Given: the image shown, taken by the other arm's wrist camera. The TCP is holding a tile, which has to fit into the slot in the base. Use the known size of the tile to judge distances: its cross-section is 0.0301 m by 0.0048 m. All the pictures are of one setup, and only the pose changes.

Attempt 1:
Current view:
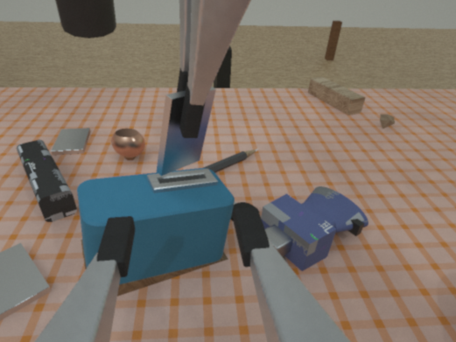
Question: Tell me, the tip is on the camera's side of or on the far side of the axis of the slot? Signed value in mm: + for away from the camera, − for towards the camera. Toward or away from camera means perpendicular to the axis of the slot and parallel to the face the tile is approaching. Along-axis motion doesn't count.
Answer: -1.4
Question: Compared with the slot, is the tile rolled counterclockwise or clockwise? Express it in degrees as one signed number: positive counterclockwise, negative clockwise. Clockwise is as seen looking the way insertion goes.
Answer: 21
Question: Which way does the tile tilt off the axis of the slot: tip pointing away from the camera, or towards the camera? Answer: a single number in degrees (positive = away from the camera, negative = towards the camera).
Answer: 8

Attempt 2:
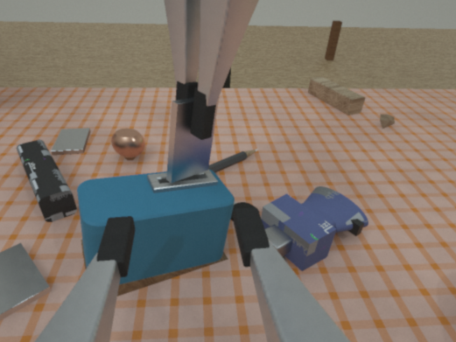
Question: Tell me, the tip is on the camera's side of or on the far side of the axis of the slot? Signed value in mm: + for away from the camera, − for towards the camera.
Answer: 1.5
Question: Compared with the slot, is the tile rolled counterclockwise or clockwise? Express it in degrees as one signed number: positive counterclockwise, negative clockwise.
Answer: 19
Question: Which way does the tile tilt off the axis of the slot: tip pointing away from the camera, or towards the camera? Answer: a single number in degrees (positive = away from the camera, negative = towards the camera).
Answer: 0

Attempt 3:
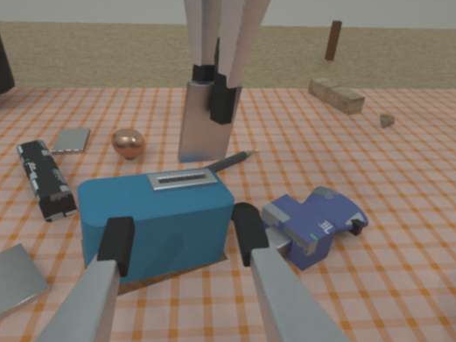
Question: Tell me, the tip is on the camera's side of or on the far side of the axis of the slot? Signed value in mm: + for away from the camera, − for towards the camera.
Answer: 4.9
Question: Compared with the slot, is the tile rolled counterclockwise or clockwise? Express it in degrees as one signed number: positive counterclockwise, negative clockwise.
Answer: -1
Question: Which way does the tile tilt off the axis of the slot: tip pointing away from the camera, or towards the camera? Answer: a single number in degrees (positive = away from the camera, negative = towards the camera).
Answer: 5

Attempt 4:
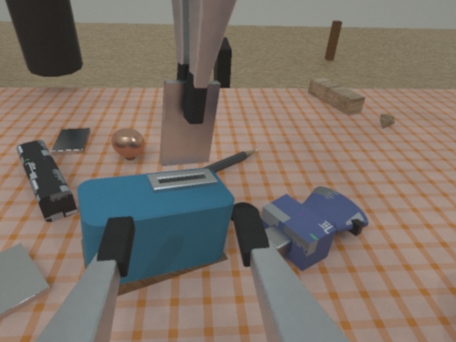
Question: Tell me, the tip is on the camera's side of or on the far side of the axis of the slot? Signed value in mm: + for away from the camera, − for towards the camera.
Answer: 0.0
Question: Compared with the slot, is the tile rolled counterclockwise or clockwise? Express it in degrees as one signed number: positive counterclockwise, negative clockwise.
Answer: 0
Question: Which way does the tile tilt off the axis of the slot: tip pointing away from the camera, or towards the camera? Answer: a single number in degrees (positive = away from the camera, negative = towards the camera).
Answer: 0
